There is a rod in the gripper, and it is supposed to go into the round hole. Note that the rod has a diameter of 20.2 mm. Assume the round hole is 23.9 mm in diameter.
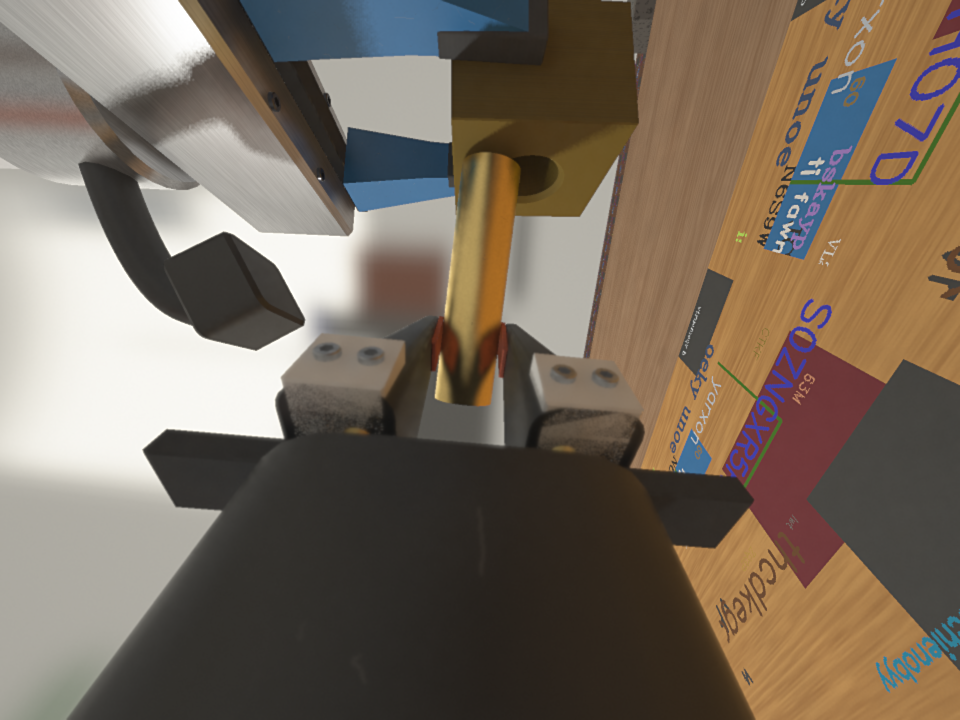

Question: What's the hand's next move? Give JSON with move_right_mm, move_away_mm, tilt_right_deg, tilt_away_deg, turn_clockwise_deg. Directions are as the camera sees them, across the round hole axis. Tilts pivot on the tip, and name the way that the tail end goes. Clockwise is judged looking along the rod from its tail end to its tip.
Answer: {"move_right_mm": 12.2, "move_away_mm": 11.7, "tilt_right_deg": 9, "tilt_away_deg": -9, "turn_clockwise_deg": 0}
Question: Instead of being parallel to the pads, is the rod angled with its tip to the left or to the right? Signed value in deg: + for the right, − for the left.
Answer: 1.6
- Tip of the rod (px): (491, 169)
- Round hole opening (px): (526, 182)
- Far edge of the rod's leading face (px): (493, 183)
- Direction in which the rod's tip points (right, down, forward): [0.12, -0.99, -0.06]
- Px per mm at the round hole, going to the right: 2.7
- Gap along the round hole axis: 2.3 mm
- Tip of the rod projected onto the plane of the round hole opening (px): (491, 162)
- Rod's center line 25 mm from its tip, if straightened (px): (492, 238)
